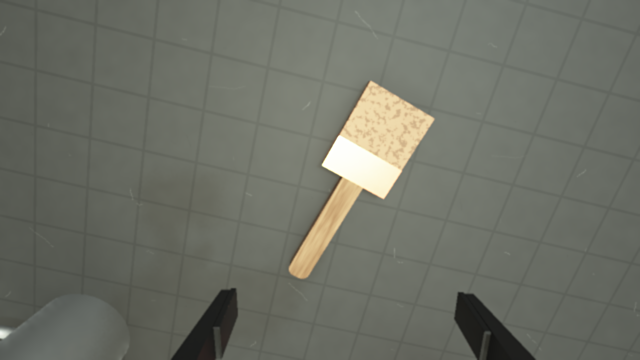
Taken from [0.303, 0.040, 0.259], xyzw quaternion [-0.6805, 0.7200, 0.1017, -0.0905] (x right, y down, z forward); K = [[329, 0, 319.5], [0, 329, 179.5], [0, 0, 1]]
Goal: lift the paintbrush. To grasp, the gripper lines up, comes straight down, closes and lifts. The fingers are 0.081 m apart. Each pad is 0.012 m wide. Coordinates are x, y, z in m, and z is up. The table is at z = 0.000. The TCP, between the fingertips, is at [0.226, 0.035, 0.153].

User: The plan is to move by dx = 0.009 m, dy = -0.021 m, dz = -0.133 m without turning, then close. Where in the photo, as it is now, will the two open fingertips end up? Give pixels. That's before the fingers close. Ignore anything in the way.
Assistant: [307, 180] and [415, 181]

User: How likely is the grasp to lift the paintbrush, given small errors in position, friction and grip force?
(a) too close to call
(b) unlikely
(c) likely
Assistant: b

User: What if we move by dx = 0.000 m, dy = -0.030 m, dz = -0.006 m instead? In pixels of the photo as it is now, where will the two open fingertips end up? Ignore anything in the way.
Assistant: [319, 287] and [528, 291]

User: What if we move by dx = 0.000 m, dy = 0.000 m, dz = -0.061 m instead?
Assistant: [265, 232] and [412, 234]

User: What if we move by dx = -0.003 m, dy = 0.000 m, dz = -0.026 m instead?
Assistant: [252, 271] and [432, 274]
